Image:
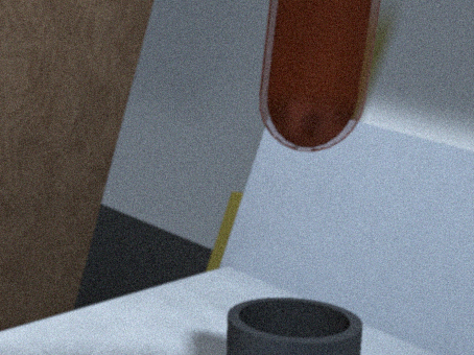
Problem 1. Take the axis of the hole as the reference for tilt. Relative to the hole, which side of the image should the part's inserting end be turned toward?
Right
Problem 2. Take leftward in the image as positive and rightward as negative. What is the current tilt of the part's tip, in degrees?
4°
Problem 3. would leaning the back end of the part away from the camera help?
no
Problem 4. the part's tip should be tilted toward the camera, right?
no
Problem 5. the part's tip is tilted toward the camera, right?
yes
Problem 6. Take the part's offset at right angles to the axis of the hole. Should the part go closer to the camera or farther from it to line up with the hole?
Closer
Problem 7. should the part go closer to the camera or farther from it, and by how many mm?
closer to the camera, 9.5 mm
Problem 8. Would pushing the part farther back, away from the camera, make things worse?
Yes
